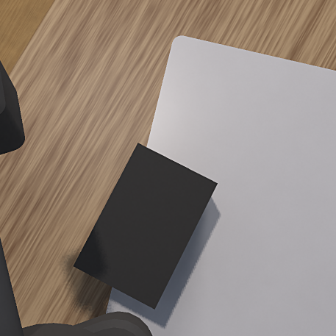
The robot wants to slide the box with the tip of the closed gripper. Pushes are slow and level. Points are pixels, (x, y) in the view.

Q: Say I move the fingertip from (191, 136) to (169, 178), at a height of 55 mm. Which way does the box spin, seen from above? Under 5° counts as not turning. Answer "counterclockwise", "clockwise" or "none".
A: none

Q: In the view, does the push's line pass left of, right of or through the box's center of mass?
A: Through it

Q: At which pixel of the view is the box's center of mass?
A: (146, 225)

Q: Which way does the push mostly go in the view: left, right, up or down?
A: down
